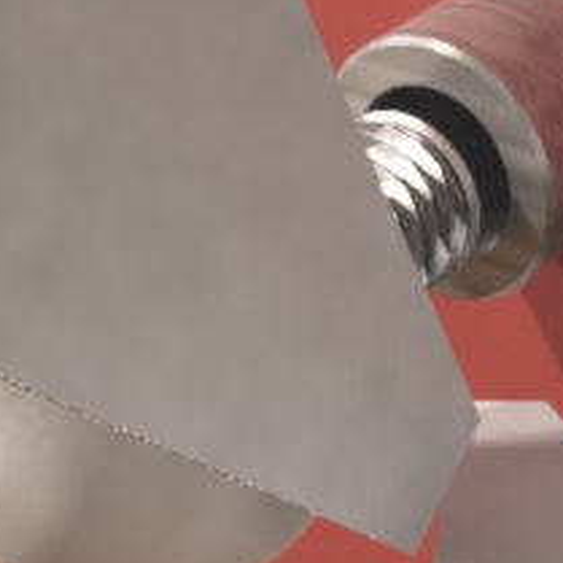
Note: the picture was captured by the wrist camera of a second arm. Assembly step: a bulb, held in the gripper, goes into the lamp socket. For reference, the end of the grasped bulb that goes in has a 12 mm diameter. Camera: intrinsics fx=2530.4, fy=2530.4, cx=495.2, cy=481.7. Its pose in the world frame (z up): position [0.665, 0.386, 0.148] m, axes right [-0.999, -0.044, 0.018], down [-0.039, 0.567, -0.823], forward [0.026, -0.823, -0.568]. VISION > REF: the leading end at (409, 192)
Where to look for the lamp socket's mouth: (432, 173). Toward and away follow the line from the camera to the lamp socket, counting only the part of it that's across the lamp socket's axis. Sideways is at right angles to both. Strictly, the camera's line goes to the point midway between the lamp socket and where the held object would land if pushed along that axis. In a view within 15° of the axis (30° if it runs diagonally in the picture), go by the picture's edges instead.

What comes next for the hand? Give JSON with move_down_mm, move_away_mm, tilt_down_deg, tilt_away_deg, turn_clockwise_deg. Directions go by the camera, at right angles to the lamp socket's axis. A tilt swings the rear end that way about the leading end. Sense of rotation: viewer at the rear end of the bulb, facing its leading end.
{"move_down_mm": -0.2, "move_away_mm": 0.0, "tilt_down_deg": 0, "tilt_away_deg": 0, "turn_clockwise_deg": 0}
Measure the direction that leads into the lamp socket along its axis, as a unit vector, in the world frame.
[-0.52, -0.85, 0.00]
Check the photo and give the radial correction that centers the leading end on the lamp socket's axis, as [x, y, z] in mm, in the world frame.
[0.1, -0.1, 0.1]
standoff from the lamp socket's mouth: 3 mm
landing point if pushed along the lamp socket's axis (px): (434, 176)
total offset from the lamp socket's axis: 0 mm
